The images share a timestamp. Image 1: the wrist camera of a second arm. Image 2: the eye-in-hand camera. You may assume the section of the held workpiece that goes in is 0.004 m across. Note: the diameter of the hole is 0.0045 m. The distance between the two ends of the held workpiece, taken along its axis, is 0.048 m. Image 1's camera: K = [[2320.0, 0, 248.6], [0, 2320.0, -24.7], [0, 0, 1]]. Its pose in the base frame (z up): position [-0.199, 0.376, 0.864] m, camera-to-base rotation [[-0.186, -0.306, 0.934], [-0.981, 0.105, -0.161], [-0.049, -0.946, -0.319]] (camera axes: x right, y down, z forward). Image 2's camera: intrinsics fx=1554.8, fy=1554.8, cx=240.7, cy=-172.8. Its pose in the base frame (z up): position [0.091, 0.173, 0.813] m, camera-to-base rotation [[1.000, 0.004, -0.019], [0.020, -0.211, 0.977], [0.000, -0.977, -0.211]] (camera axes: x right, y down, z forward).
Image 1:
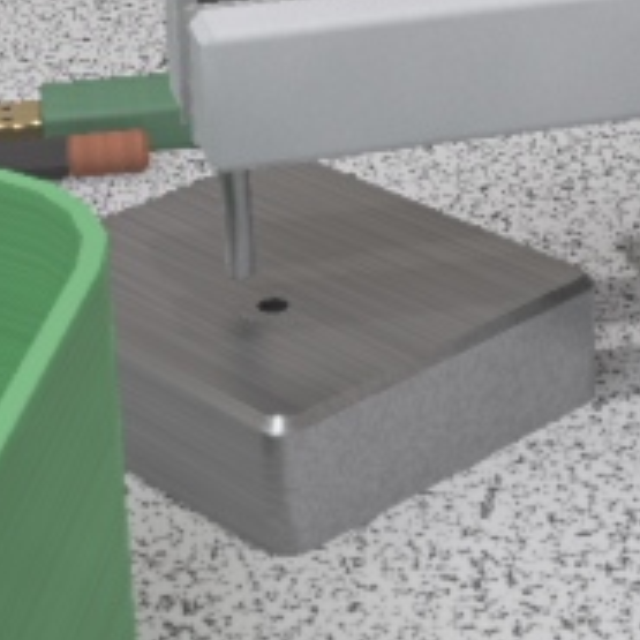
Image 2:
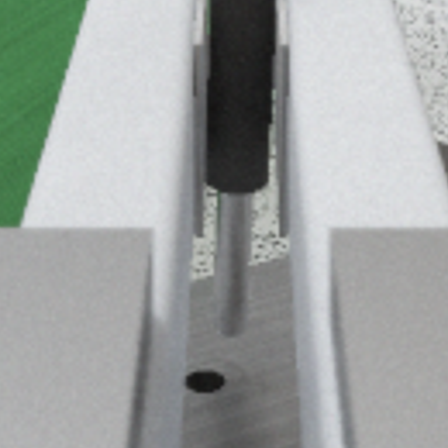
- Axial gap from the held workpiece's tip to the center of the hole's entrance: 3.9 mm
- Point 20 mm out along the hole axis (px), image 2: (203, 211)
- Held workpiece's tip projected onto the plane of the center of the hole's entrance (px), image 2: (229, 362)
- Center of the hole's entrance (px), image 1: (273, 305)
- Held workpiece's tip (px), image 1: (241, 276)
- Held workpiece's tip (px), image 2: (229, 331)
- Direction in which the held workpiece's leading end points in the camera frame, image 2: [-0.04, 0.98, 0.21]
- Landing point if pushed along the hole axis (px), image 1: (242, 301)
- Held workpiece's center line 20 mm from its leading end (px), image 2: (236, 163)
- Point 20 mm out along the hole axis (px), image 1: (266, 172)
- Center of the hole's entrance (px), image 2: (204, 381)

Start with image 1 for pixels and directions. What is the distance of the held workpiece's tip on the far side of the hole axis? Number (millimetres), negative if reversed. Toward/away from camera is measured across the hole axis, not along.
1.9

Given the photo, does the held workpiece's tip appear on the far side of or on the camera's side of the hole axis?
Far side

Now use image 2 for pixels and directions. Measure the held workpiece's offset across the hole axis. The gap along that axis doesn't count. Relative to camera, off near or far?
Far

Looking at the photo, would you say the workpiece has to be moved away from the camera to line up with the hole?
No
